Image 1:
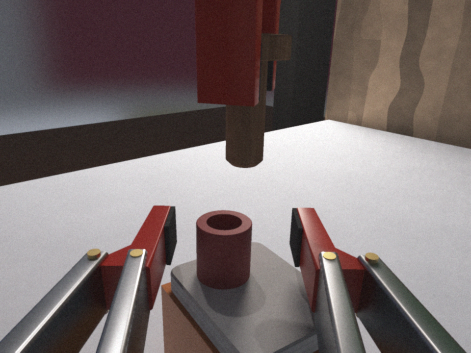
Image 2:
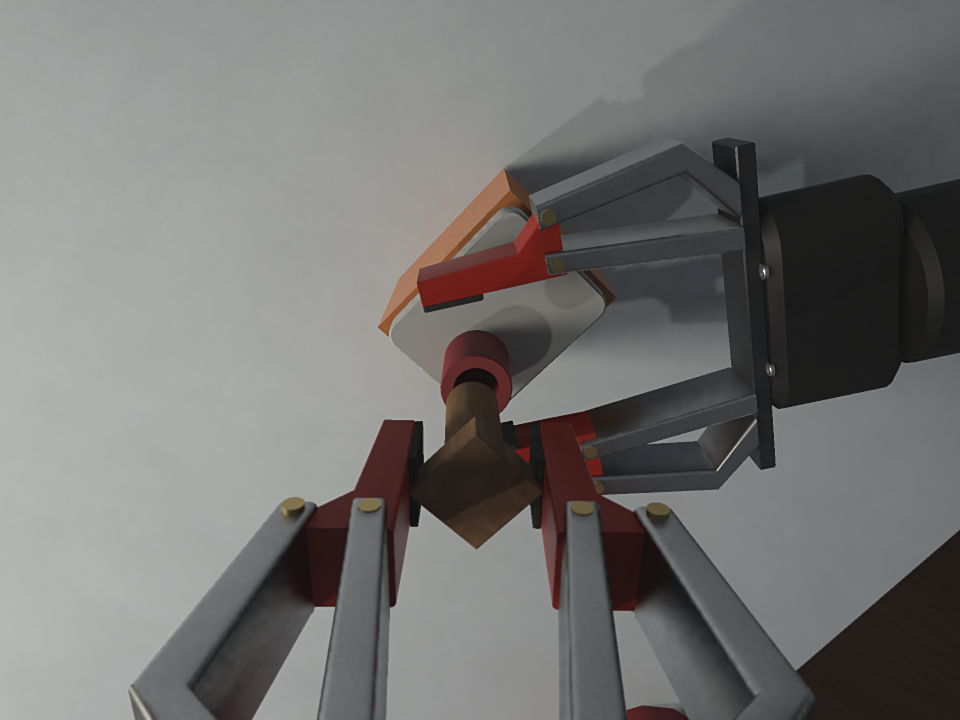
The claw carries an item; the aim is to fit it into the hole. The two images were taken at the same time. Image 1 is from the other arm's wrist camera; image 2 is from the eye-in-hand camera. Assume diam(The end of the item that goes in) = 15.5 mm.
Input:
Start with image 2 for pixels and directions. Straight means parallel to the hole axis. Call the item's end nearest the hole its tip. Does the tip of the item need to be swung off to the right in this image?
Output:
Yes.
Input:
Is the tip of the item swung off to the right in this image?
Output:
No.
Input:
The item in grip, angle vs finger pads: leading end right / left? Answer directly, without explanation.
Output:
Left
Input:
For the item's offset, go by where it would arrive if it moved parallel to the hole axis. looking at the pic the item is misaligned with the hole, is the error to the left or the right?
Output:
to the left
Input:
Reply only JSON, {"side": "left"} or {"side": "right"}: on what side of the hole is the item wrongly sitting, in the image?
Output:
{"side": "left"}
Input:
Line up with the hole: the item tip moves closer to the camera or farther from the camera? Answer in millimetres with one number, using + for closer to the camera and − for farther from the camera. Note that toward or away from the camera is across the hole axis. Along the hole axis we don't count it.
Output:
-7.7
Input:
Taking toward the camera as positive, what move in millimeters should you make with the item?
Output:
-7.7 mm
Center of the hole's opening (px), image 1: [224, 221]
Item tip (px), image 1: [244, 163]
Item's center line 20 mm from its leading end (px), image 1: [245, 115]
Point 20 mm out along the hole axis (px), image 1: [225, 179]
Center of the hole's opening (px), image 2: [476, 389]
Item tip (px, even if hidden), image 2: [471, 402]
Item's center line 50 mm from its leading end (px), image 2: [476, 493]
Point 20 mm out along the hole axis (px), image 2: [475, 415]
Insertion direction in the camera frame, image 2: [0.00, -0.37, 0.93]
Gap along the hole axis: 27.5 mm
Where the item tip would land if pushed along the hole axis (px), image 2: [473, 368]
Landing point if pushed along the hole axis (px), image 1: [242, 222]
